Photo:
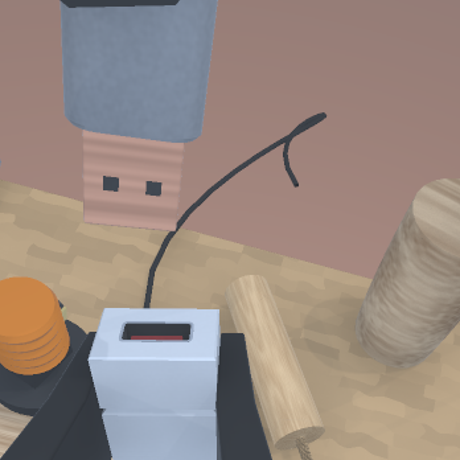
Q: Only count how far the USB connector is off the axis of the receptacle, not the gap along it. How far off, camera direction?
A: 12.1 mm too close to the camera.
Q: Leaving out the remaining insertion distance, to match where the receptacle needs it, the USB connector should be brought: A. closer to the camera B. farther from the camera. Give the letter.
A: B
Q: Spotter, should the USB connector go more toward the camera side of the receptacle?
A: No
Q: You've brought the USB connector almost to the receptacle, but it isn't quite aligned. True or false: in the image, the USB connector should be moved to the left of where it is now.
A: False
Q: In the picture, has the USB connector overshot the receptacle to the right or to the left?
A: It has overshot to the left.
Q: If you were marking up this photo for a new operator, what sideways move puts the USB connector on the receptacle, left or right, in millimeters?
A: Right, 1.7 mm
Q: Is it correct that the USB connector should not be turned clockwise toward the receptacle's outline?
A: No
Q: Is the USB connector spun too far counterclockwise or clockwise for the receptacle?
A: Counterclockwise
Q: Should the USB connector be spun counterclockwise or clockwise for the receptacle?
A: Clockwise
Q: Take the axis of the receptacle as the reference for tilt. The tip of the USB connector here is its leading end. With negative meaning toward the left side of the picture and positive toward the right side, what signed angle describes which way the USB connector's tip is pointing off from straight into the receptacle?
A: -10.0°
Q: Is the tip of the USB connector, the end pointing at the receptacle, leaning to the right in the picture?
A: No
